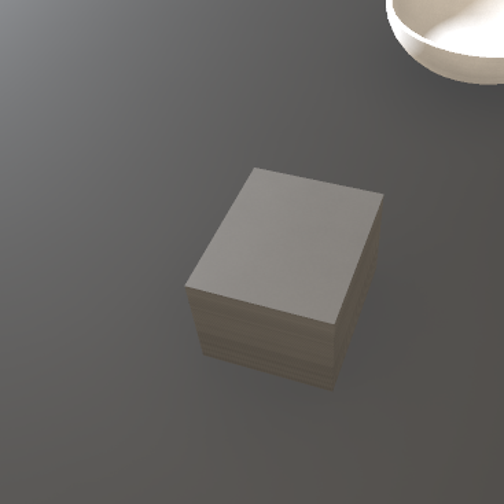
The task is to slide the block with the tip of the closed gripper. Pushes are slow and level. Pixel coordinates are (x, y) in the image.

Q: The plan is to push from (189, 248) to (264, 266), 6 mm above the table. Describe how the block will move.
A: It slides, and turns clockwise by about 15° (seen from above).
